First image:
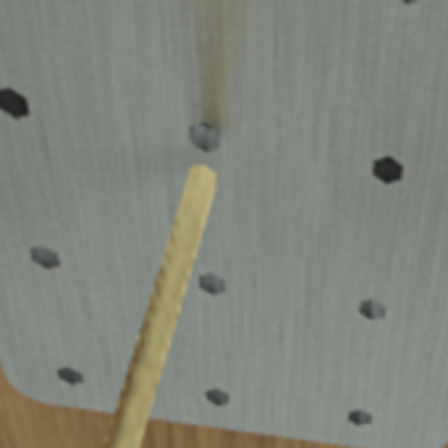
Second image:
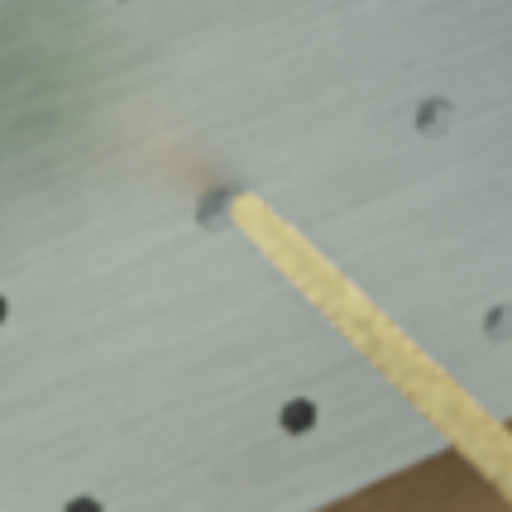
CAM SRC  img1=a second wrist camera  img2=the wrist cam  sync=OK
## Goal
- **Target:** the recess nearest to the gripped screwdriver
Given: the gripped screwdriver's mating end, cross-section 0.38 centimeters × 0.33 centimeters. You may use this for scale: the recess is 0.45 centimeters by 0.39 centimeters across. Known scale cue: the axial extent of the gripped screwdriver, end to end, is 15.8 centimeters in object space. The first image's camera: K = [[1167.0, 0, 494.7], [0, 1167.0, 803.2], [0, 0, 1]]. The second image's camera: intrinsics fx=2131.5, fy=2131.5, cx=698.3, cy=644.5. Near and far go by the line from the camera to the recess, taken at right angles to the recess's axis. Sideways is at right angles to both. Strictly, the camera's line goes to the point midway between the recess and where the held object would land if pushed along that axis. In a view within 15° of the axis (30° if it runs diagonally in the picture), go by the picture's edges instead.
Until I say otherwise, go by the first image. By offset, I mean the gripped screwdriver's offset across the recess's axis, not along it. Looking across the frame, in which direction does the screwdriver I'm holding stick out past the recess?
To the right.

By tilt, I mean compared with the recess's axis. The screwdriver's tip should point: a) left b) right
a

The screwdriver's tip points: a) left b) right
b

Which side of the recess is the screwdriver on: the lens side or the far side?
the far side

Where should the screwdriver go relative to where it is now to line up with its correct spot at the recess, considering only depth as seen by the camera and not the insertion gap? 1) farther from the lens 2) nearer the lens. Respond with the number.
2
